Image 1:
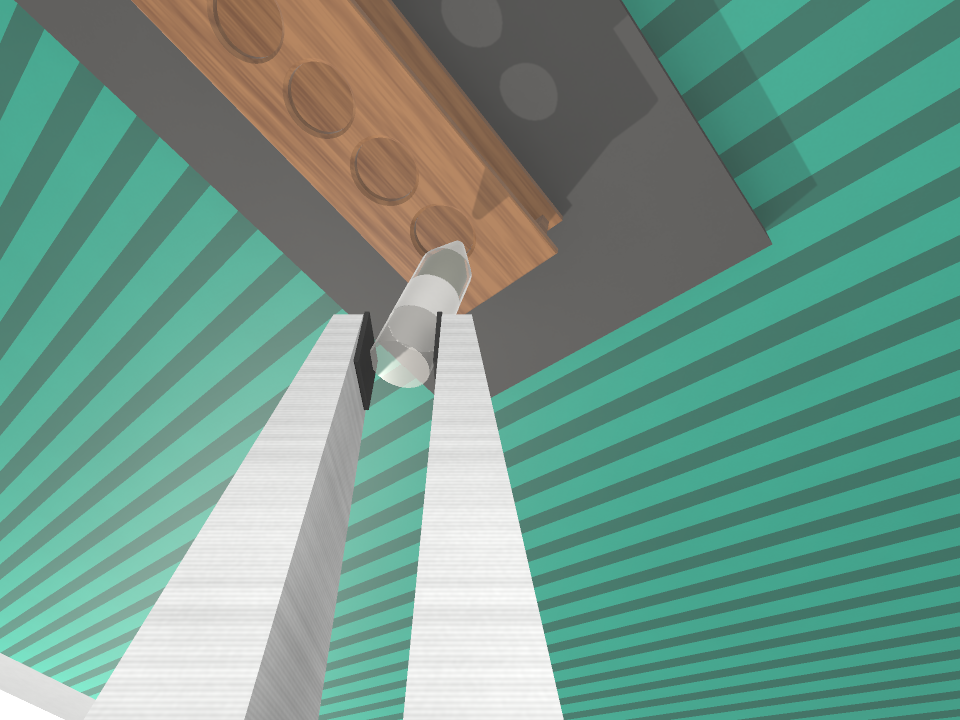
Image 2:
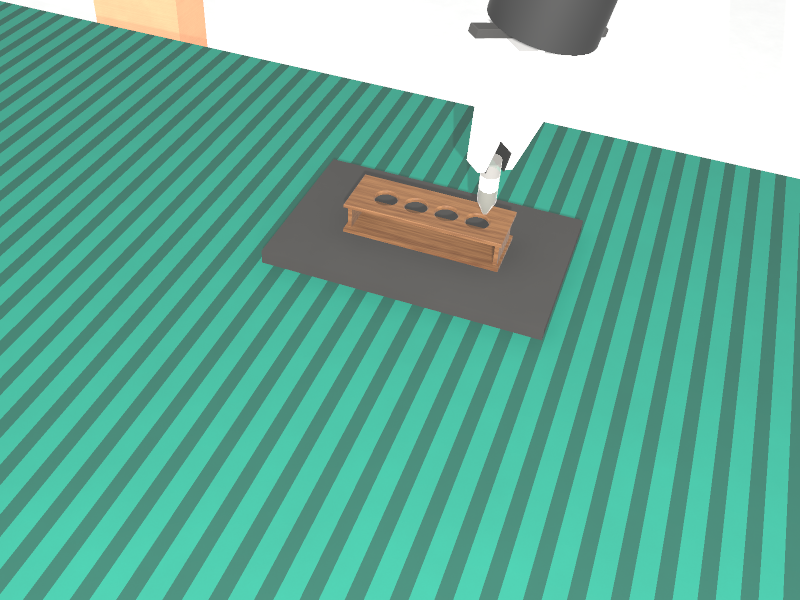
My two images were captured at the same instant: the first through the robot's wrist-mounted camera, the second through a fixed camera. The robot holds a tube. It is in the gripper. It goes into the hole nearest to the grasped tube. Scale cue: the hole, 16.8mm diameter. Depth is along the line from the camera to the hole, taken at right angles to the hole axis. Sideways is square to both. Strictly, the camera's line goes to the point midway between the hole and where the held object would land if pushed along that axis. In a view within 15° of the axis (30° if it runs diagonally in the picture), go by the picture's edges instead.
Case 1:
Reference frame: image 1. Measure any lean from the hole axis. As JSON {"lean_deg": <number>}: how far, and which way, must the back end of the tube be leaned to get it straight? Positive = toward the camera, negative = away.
{"lean_deg": 6.0}
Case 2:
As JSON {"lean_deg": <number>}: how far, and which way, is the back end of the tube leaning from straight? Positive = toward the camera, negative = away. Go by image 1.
{"lean_deg": -6.0}
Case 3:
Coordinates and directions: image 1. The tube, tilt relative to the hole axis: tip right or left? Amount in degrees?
Right, 1.3 deg
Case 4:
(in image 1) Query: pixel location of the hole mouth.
(442, 235)
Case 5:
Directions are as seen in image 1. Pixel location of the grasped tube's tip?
(458, 246)
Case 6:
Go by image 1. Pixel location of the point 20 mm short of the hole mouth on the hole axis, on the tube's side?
(425, 271)
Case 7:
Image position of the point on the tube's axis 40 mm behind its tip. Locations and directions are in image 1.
(410, 341)
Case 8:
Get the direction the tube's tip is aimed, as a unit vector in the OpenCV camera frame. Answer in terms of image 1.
[0.23, -0.66, 0.71]
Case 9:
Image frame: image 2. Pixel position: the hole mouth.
(477, 221)
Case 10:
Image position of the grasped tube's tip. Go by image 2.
(484, 213)
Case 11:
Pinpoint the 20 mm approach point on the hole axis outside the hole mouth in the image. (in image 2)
(480, 197)
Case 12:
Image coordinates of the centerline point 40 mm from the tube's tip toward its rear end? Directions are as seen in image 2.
(491, 168)
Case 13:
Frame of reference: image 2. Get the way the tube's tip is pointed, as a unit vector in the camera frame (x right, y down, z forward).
[-0.04, 0.68, 0.74]
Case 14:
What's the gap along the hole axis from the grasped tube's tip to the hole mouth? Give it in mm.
5.2 mm
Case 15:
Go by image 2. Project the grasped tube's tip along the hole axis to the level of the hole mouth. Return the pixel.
(483, 219)
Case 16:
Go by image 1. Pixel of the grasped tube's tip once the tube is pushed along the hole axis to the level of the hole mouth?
(462, 237)
